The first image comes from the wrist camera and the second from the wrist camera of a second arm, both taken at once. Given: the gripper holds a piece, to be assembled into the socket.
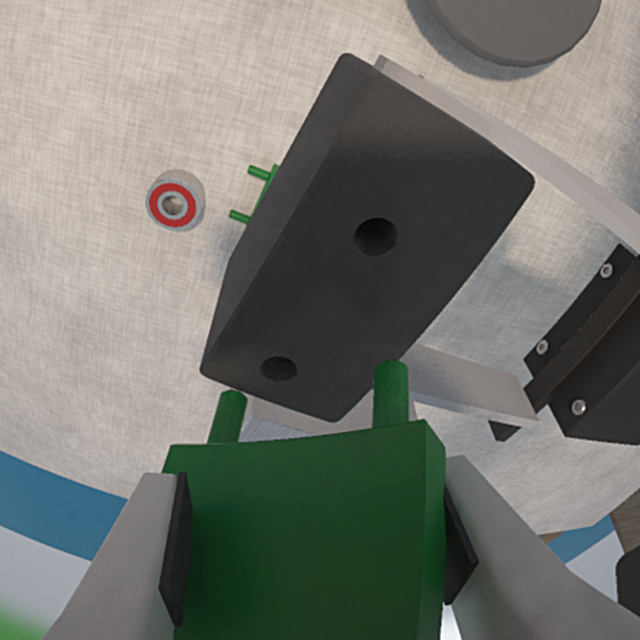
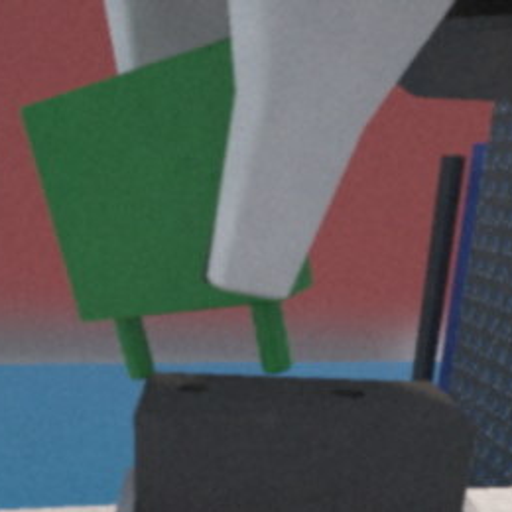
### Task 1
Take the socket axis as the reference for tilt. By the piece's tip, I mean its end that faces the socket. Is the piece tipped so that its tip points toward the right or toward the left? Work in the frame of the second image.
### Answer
Its tip points toward the right.
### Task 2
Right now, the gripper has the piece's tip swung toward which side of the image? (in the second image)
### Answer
Right
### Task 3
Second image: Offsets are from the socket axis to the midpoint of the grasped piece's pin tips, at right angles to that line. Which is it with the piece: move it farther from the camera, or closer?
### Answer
Move it farther from the camera, 4 mm.
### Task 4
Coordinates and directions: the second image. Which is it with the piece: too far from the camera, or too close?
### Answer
Too close to the camera, 4 mm.
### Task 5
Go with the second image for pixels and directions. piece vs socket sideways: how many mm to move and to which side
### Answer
12 mm, right
